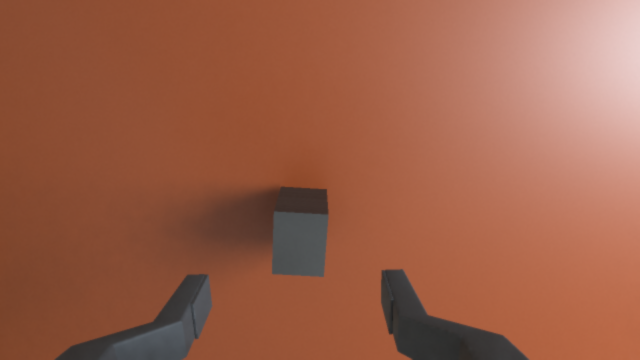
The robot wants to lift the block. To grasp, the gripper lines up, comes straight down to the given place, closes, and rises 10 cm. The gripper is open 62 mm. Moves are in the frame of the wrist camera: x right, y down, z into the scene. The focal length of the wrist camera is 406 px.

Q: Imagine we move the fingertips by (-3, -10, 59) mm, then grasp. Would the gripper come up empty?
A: No.
